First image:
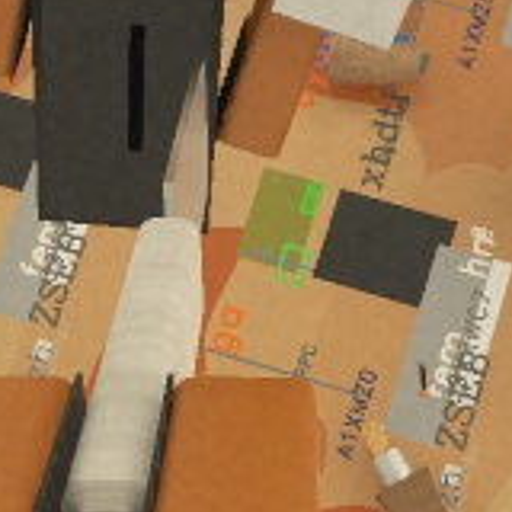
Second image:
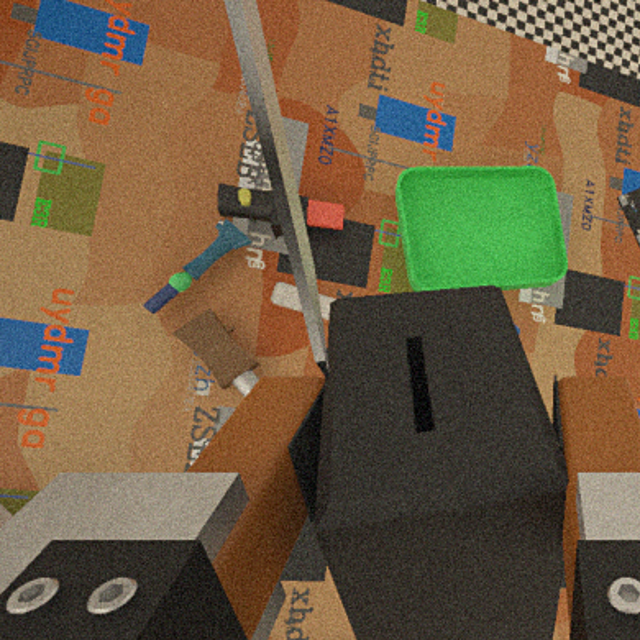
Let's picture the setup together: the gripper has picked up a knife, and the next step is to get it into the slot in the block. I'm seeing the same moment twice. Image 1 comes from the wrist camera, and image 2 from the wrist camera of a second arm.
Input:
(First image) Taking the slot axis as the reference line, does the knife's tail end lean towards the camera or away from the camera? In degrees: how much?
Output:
3° towards
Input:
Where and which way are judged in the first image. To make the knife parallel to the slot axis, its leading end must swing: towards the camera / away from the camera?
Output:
Towards
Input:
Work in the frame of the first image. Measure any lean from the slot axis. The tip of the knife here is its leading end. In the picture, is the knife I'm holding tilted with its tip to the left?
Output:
No
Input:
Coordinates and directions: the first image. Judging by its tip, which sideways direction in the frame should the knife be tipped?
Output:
Left
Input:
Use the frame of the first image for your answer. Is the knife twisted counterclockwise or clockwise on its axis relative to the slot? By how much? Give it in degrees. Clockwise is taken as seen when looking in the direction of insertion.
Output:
6° counterclockwise
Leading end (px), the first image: (205, 112)
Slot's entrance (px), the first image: (136, 91)
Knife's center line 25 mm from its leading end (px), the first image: (195, 156)
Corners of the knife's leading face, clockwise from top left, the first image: (202, 78), (205, 78), (208, 144), (204, 144)
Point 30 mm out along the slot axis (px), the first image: (121, 151)
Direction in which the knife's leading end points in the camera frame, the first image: [0.00, -0.55, 0.83]
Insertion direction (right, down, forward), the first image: [-0.03, -0.60, 0.80]
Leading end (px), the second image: (324, 351)
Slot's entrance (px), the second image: (418, 378)
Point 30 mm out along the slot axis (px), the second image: (397, 208)
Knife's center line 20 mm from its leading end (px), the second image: (297, 233)
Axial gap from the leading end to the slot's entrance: 8 mm
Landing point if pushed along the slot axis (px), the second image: (334, 388)
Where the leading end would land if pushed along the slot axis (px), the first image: (206, 97)
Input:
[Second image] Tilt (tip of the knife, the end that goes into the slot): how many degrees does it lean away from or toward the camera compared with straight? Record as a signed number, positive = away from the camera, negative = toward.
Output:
3°
